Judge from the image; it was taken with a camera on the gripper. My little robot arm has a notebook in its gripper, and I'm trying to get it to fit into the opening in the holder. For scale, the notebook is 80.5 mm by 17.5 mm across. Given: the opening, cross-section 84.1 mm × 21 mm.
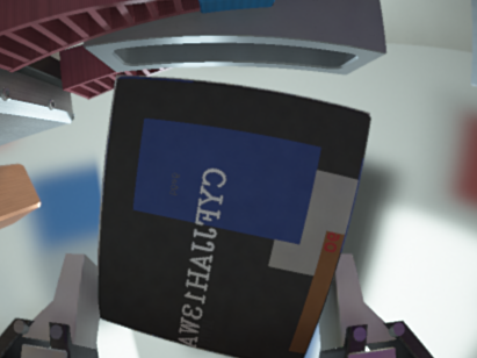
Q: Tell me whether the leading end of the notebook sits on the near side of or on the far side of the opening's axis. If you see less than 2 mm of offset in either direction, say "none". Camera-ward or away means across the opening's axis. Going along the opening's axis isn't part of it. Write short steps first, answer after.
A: Leading end at [241, 90], opening at [236, 53]
Gap along the axis ≈ 15.7 mm
Pushed straight in, it lands at [241, 44]
Its miss has a component of 9.2 px to the near side
Scale that way ≈ 0.94 px/mm
Offset = 9.2 / 0.94 = 9.8 mm
So: near side
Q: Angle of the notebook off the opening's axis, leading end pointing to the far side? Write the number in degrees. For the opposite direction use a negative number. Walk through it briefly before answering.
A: If it were straight, the notebook would be seen about 78° from end-on
It's seen about 79° from end-on
Its back end leans 79 - 78 = 1° to the far side, so its leading end points to the near side
So: -1
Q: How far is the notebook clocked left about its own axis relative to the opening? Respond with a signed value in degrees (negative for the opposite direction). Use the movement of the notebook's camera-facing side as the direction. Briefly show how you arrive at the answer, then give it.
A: Across its leading end, its midline runs from [127, 79] to [364, 115]
Matched to the opening, that would run from [120, 75] to [356, 117]
So it's rolled about 10° left
So: 10
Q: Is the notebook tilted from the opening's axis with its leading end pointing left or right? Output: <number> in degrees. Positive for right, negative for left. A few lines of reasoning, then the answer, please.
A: Leading end at [241, 90]
50 mm back along its center line: [216, 240]
If it were straight, that would be at [241, 243]
The difference has a component of 25.0 px left
At about 2.99 px/mm, that's 25.0 / 2.99 = 8.4 mm
Its back end leans asin(8.4 / 50) = 10° that way, so its leading end points right
So: 10
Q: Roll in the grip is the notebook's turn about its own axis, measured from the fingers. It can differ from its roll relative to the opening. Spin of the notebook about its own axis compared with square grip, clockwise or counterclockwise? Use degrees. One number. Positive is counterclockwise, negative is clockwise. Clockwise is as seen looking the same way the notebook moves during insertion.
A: 10
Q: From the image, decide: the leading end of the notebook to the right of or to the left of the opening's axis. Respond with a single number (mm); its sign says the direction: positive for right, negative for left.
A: 1.5
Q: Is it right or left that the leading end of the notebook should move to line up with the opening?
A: left
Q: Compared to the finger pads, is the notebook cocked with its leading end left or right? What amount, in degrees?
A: 10° right
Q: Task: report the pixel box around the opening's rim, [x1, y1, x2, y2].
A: [110, 50, 360, 69]
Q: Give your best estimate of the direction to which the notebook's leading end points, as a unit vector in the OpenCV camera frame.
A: [0.16, -0.95, -0.27]
